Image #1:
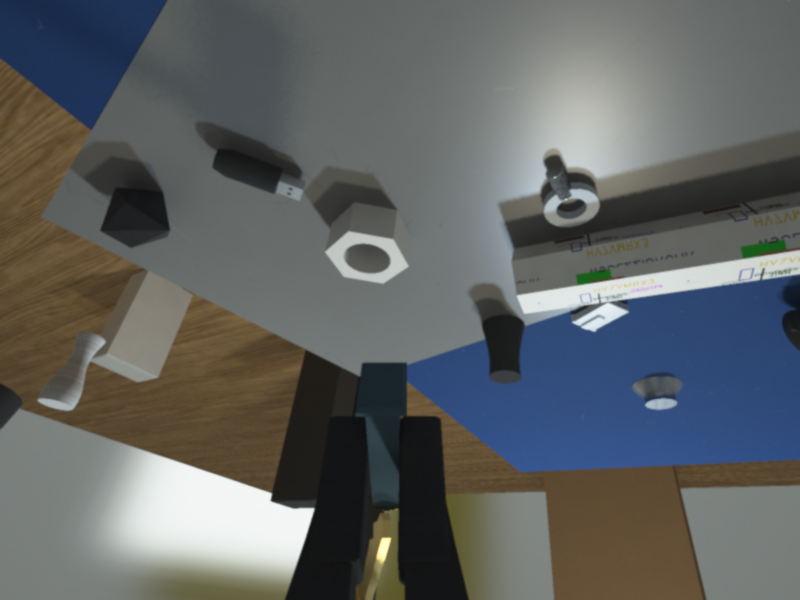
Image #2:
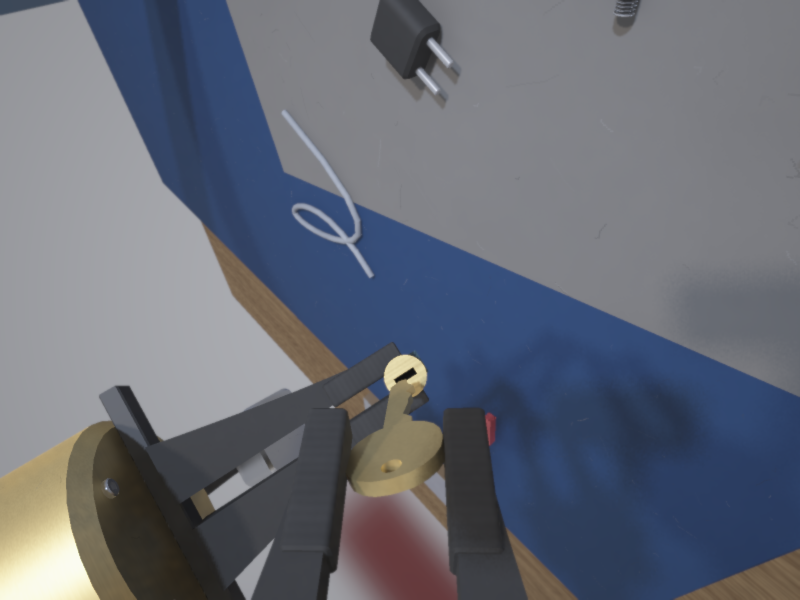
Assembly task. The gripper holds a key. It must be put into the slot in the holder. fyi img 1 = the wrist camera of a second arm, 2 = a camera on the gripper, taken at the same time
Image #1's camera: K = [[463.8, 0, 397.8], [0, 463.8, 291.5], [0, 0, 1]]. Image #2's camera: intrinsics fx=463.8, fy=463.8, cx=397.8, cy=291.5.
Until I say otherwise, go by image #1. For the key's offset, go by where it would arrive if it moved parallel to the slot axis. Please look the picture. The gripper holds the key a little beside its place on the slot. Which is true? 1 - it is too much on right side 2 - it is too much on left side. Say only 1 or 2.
2
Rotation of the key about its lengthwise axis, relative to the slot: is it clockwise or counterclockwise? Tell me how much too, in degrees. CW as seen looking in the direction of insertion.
15 deg clockwise
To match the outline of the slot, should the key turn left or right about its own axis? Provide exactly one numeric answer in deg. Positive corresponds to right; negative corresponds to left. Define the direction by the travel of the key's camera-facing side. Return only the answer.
-15
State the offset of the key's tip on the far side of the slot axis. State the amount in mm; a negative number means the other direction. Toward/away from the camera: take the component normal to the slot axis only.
-0.8
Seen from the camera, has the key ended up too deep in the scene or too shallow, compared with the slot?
Too shallow
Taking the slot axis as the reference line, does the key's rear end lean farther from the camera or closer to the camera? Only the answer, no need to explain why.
Closer
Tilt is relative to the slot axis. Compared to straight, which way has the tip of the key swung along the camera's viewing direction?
Away from the camera
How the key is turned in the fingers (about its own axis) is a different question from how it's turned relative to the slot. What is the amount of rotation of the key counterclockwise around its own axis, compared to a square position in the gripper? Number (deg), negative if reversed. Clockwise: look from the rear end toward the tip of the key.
16
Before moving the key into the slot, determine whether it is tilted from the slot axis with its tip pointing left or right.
Right
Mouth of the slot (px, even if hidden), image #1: (388, 484)
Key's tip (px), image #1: (385, 516)
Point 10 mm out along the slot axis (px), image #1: (389, 512)
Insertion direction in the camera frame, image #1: [-0.02, -0.85, -0.52]
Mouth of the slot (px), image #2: (405, 376)
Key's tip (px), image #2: (404, 383)
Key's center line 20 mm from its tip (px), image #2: (400, 417)
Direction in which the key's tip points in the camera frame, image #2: [0.06, -0.20, 0.98]
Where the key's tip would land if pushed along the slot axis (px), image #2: (404, 380)
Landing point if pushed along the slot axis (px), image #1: (384, 487)
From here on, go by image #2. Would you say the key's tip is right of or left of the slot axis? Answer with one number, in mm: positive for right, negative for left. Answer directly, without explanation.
-0.3
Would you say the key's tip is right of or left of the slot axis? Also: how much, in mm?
0.3 mm left
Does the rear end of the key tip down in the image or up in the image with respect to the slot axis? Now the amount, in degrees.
18 deg down
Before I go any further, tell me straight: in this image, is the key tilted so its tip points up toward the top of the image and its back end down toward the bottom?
Yes
